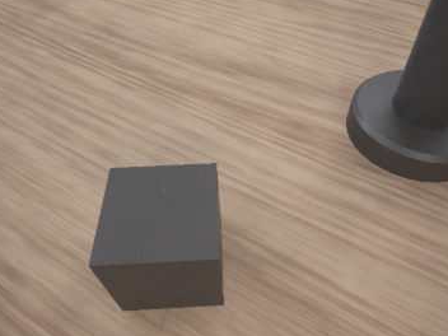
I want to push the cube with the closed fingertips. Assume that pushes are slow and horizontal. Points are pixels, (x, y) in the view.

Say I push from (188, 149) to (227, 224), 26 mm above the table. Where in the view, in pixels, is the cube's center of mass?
(168, 238)

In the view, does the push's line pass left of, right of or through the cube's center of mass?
Right of it

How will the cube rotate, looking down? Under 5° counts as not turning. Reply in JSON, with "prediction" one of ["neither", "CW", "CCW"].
{"prediction": "CW"}
